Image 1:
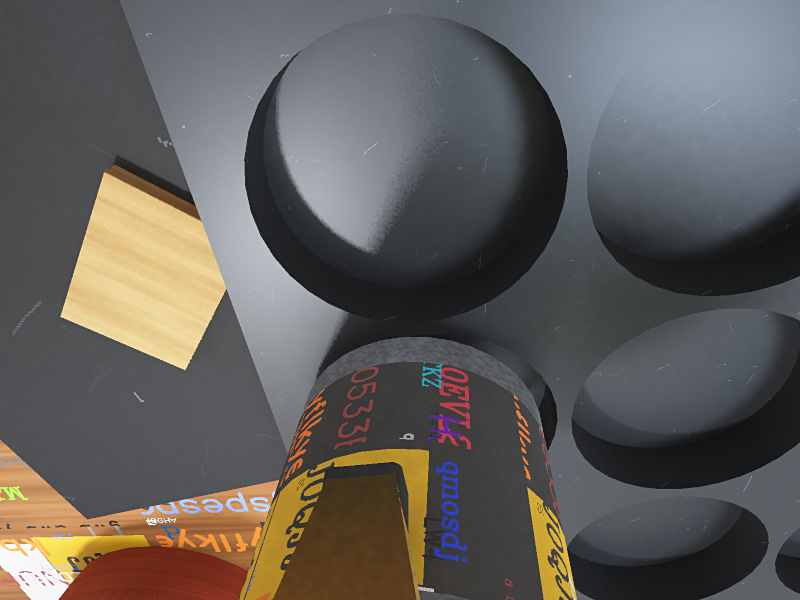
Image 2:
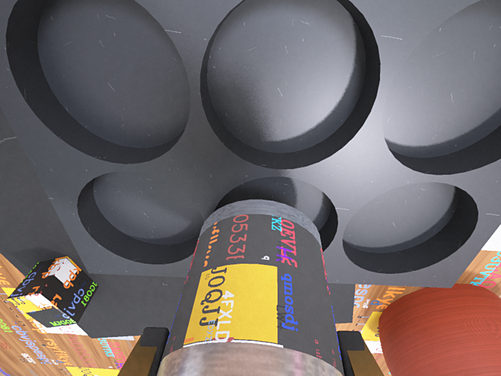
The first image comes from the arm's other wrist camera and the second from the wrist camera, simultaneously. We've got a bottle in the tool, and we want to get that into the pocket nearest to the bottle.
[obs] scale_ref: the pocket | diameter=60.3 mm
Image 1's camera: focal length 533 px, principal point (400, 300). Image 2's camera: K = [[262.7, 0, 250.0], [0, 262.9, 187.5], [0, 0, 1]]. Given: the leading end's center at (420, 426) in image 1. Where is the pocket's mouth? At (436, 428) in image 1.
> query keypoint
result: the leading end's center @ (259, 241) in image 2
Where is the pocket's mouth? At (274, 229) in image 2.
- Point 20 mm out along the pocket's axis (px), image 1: (438, 496)
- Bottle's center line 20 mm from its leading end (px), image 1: (416, 496)
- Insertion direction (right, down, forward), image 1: [0.03, -0.56, 0.83]
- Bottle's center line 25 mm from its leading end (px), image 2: (256, 290)
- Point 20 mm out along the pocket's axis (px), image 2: (276, 262)
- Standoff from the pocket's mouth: 5 mm
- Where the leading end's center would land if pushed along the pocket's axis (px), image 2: (259, 233)
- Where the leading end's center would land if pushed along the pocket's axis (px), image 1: (420, 410)
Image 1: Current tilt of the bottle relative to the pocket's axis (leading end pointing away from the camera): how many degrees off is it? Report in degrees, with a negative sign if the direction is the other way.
2
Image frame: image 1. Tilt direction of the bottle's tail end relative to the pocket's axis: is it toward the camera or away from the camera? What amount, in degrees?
Toward, 2°
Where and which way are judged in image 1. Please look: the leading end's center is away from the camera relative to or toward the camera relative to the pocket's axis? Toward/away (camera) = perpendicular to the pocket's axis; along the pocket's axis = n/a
Toward
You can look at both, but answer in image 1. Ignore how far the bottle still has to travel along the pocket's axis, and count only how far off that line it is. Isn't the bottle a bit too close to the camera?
Yes
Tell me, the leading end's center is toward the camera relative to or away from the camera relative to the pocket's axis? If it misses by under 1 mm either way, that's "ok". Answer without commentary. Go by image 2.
Away
